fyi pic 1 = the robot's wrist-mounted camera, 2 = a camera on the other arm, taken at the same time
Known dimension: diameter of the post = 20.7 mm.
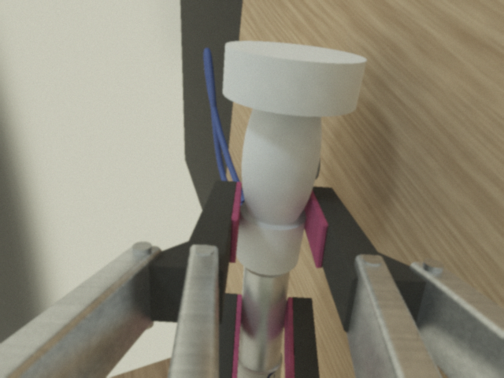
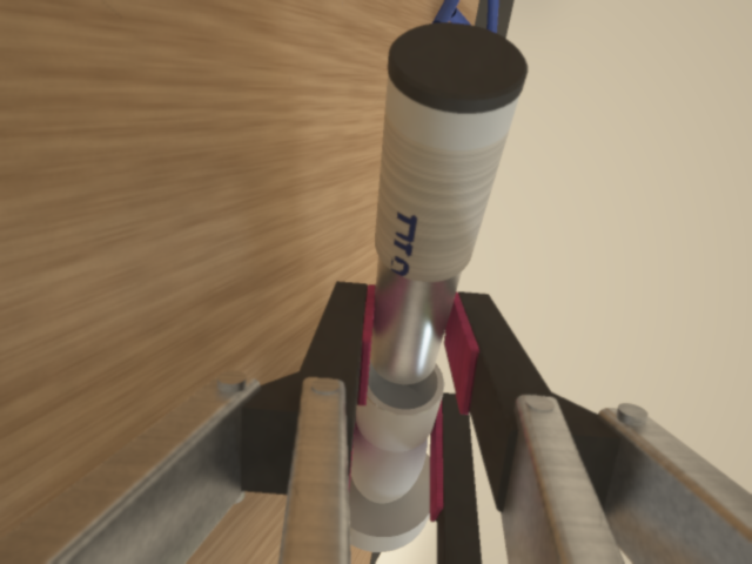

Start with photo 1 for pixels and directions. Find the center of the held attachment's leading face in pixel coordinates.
(267, 254)
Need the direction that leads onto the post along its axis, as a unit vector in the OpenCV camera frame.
[-0.06, 0.94, 0.33]
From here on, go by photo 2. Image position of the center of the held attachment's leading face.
(402, 378)
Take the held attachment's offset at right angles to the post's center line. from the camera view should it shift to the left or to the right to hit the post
to the left
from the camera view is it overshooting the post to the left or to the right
to the right
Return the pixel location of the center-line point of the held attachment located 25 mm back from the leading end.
(393, 421)
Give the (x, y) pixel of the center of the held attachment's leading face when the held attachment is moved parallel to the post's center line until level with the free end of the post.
(404, 366)
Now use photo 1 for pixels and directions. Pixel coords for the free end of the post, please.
(267, 264)
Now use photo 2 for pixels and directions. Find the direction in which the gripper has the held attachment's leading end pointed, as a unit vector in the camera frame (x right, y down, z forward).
[0.09, -0.71, -0.69]
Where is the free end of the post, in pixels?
(403, 354)
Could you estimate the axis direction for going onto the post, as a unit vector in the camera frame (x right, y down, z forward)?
[0.06, -0.61, -0.79]
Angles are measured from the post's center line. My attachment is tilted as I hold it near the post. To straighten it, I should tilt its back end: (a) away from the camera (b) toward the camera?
a
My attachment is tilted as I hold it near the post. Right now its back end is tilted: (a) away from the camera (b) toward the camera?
b
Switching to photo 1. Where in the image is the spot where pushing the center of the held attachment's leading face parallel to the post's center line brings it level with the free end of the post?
(265, 270)
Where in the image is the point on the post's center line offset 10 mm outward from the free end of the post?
(269, 244)
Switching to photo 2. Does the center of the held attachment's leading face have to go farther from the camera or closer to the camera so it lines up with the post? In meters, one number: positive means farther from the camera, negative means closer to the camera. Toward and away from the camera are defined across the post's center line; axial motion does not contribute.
0.004
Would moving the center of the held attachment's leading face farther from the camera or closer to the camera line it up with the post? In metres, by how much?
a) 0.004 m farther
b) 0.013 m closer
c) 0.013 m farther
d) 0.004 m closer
a
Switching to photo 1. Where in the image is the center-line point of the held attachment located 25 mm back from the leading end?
(274, 204)
